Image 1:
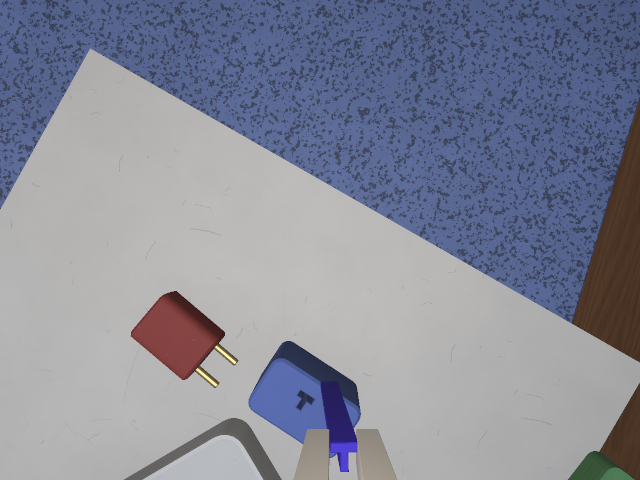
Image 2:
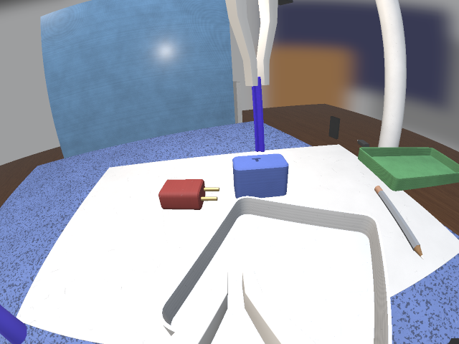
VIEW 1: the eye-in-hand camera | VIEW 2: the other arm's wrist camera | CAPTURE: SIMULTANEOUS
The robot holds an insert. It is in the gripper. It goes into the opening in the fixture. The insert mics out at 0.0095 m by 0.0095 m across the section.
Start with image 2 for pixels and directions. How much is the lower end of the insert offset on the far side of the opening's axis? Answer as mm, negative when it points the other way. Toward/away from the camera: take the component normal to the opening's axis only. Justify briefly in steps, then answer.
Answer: Image 2: tip at [261, 151], opening at [256, 159]
Image 1: tip at [328, 389], opening at [303, 402]
Let g be the gap along the axis, d the offset away from image 2's camera, and s the offset to the right in image 2
s ≈ 5.0 mm
In image 2 it looks 9.7 mm out along the axis: 0.91 g + 0.4 d = 9.7
In image 1 it looks -8.7 mm out along the axis: 0.4 g - 0.77 d + 0.5 s = -8.7
Solving: g = 3.5 mm, d = 16.3 mm
Answer: 16.3

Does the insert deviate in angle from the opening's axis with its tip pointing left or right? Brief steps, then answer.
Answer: Tip at [261, 151]
50 mm back along its center line: [259, 109]
If it were straight, that would be at [260, 110]
The difference has a component of 1.6 px left
At about 0.88 px/mm, that's 1.6 / 0.88 = 1.8 mm
Its tail end leans asin(1.8 / 50) = 2° that way, so its tip points right
Answer: right

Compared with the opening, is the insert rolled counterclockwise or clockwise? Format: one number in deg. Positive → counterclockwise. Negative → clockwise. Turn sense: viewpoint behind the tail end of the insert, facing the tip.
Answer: 33

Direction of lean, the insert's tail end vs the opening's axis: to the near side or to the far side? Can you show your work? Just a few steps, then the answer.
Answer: If it were straight, the insert would be seen about 68° from end-on
It's seen about 77° from end-on
Its tail end leans 77 - 68 = 9° to the far side, so its tip points to the near side
Answer: far side
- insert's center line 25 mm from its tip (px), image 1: [331, 403]
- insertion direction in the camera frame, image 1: [0.01, -0.01, 1.00]
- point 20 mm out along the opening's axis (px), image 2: [256, 142]
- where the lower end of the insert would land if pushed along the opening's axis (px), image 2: [261, 154]
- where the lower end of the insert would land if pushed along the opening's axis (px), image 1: [328, 387]

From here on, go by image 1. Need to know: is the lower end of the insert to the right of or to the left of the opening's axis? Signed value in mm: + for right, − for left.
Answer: 13.8

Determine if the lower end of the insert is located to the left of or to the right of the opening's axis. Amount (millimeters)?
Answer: 13.8 mm right

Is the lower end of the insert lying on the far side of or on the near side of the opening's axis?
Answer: near side
